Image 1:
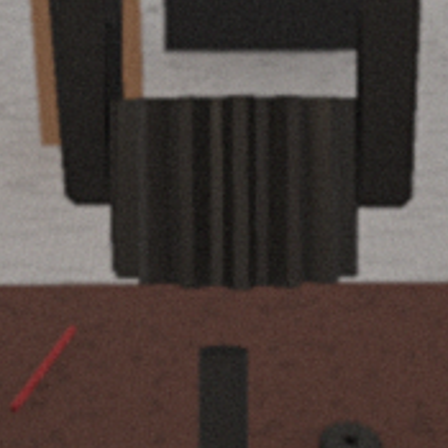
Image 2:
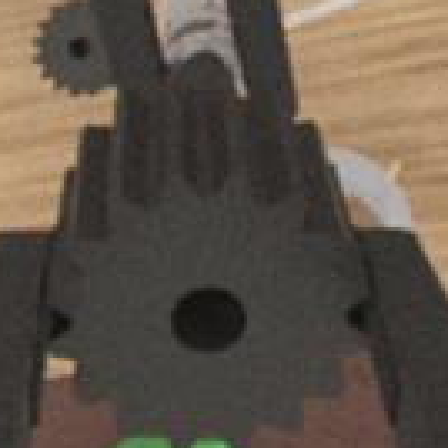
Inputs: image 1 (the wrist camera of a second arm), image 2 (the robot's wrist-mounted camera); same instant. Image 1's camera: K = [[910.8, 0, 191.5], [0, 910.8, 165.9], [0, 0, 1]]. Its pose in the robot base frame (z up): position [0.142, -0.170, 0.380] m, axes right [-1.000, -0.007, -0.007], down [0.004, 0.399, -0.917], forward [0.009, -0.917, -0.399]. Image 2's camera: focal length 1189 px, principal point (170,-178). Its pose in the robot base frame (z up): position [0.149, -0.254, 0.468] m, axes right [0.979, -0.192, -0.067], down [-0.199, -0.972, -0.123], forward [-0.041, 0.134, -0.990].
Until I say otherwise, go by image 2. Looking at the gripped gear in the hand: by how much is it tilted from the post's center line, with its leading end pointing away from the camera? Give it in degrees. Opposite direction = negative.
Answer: 0

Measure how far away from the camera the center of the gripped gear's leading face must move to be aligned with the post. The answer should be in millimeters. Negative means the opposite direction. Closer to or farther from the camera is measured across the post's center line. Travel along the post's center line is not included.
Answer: 2.3
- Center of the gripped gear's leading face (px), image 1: (234,270)
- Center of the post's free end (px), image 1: (223,350)
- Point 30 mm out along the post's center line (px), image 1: (221,138)
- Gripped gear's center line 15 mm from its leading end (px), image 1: (233,162)
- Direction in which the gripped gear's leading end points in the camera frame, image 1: [0.01, 1.00, 0.03]
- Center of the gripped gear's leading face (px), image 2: (200,195)
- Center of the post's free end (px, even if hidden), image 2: (212,161)
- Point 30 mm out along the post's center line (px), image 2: (225,305)
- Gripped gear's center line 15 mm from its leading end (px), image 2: (205,270)
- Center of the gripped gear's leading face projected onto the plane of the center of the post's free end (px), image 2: (197,146)
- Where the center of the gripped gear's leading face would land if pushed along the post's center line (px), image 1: (234,354)

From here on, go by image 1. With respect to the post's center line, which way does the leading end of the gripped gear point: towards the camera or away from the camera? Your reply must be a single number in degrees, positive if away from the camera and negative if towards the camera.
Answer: 0
